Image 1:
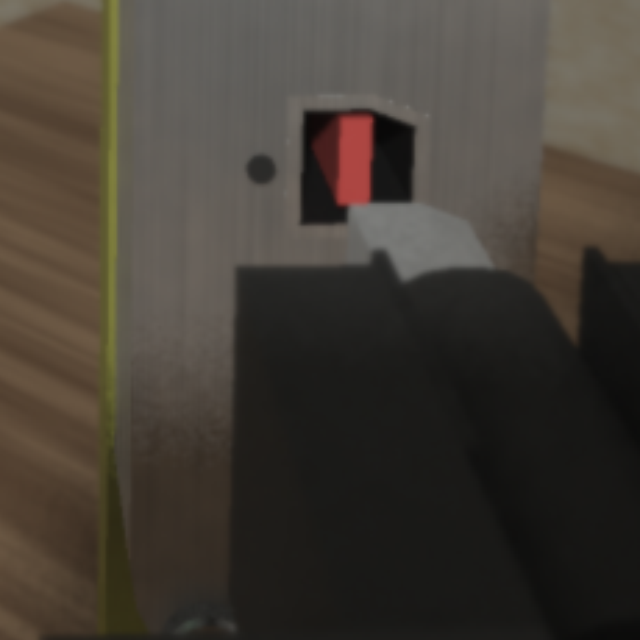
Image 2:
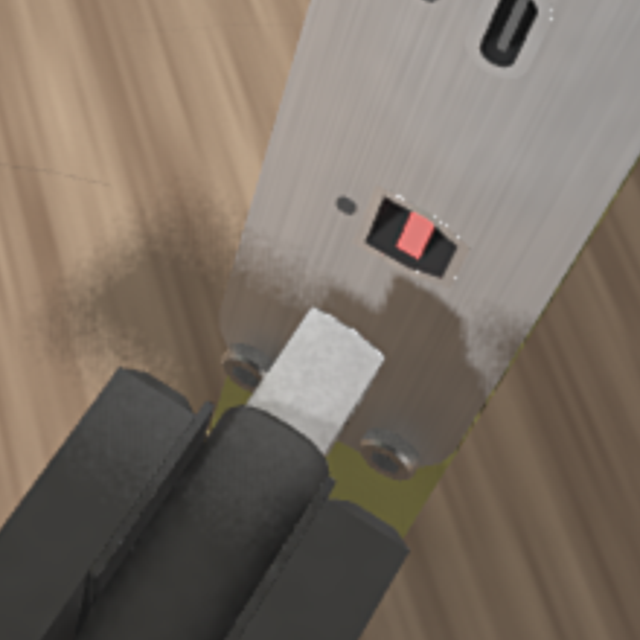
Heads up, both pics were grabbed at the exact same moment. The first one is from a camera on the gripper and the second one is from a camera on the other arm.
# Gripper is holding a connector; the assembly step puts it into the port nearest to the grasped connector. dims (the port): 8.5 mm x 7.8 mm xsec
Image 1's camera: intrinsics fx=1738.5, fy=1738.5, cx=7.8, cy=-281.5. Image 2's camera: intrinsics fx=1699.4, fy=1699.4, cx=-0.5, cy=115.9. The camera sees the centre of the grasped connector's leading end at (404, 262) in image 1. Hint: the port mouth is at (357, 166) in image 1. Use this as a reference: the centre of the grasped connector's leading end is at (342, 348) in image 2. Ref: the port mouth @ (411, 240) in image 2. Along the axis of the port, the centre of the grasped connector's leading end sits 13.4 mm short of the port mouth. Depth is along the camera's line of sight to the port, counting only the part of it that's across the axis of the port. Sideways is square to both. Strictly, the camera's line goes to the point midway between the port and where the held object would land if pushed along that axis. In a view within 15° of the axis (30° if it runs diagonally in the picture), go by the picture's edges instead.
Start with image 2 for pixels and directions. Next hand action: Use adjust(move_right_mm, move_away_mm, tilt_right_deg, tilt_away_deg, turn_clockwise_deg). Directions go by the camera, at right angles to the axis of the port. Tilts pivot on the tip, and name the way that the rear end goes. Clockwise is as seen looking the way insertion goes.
adjust(0.0, 0.0, 0, 0, 0)
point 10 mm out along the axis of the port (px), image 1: (391, 235)
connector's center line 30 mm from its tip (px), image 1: (568, 592)
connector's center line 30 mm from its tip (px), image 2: (161, 624)
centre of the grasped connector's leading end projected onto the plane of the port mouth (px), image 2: (411, 240)
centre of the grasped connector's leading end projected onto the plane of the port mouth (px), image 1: (357, 166)
